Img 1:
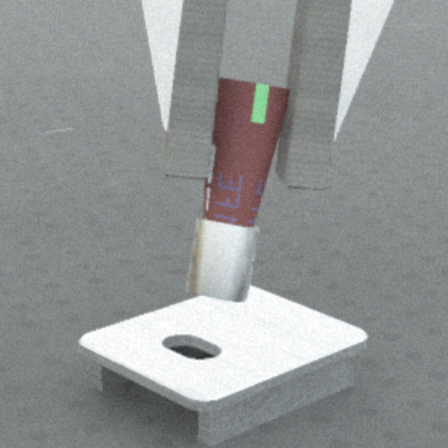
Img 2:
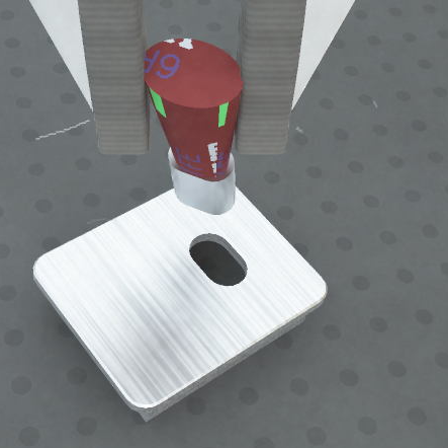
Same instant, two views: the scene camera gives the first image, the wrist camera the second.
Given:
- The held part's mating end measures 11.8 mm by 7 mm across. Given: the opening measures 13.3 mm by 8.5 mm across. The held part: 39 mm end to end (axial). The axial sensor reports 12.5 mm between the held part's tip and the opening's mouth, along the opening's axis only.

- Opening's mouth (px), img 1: (191, 346)
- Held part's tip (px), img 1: (216, 296)
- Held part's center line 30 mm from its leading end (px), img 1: (242, 135)
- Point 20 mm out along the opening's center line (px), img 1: (192, 248)
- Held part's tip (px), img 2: (205, 194)
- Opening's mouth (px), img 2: (218, 259)
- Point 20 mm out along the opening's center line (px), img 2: (233, 193)
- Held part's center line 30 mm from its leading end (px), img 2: (195, 108)
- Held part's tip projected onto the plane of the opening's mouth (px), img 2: (197, 234)
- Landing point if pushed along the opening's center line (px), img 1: (215, 358)
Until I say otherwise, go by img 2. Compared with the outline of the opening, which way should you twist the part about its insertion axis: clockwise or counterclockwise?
Twist it clockwise.
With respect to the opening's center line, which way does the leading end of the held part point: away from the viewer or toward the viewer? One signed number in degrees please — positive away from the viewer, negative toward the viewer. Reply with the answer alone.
15
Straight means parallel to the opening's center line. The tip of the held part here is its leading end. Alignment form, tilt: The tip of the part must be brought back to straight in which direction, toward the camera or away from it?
The tip must be brought back 15° toward the camera.
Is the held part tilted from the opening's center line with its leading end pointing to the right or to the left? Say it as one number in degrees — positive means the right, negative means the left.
7
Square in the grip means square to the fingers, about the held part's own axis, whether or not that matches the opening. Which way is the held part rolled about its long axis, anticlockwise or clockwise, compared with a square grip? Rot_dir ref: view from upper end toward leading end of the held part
Clockwise
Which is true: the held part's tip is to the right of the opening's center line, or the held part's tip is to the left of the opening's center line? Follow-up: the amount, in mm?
Left, 4.9 mm
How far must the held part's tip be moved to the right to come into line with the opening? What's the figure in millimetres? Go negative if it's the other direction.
4.9
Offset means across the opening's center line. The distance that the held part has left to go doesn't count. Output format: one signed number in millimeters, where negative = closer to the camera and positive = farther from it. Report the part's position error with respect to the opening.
4.8
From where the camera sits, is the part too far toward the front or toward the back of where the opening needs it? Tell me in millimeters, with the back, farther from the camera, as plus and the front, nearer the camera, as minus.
+4.8 mm
